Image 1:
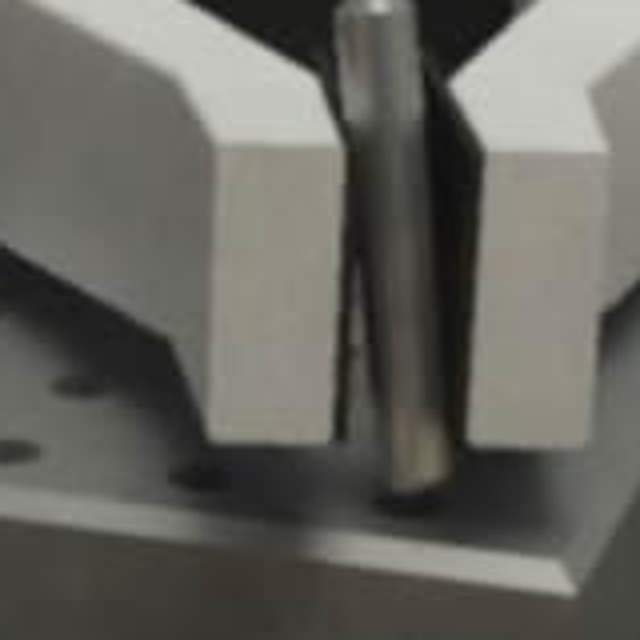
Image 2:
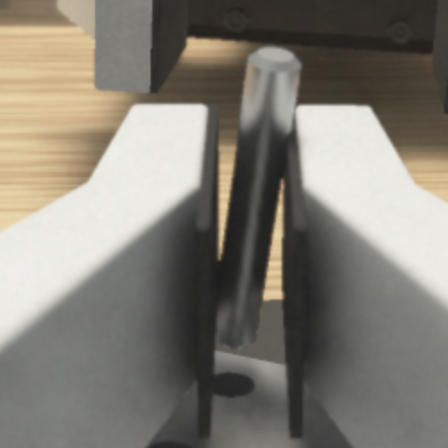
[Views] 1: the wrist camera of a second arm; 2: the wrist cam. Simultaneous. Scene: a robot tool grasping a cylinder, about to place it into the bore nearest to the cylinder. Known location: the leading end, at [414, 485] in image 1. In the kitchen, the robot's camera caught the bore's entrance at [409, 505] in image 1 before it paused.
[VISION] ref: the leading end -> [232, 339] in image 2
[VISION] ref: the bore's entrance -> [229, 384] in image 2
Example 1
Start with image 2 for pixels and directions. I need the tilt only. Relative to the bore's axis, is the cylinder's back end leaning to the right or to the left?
Right
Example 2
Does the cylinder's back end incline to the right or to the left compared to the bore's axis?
Right
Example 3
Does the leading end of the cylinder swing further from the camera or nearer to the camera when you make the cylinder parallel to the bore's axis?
Nearer
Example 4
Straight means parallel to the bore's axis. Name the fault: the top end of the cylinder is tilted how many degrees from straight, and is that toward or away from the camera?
7 degrees toward the camera
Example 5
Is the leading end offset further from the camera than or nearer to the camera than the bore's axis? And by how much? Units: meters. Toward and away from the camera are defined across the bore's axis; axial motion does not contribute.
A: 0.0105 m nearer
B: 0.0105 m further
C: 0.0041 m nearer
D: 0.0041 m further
D
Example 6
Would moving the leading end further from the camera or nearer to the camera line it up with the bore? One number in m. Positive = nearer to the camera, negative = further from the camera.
0.0041
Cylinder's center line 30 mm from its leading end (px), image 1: [376, 27]
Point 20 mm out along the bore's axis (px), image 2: [234, 201]
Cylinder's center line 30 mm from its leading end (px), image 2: [272, 73]
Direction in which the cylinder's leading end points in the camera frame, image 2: [-0.13, 0.87, 0.47]
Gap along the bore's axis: 0.0030 m
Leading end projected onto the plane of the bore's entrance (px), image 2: [231, 365]
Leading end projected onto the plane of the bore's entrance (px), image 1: [413, 527]
